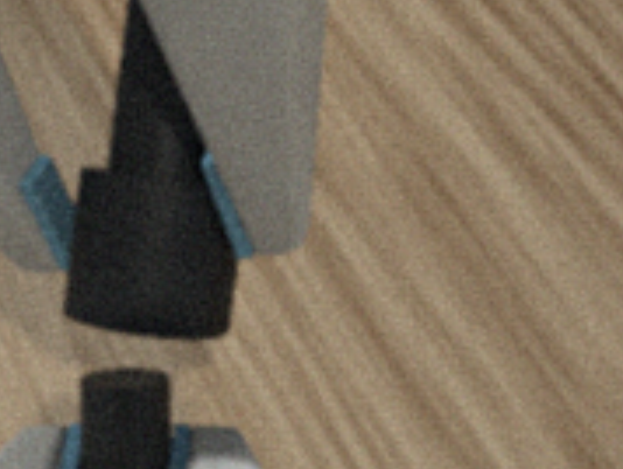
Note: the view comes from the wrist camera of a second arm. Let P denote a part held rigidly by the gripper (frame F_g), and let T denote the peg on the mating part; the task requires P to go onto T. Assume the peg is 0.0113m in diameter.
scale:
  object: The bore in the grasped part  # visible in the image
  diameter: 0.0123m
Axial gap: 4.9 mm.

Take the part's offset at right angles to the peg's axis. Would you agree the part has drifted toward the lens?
No

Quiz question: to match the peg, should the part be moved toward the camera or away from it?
Toward it

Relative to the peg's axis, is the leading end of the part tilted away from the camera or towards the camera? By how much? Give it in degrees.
0°

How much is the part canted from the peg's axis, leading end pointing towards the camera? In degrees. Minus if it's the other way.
0

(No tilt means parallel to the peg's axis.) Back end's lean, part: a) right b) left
a

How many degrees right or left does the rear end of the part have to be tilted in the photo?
8° left.
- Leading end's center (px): [146, 322]
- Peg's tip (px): [125, 377]
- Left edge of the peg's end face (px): [79, 379]
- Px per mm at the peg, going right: 8.1
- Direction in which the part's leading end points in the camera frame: [-0.14, 0.99, 0.08]
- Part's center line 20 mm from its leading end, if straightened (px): [145, 174]
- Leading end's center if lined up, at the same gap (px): [124, 339]
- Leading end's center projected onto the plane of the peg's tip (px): [146, 357]
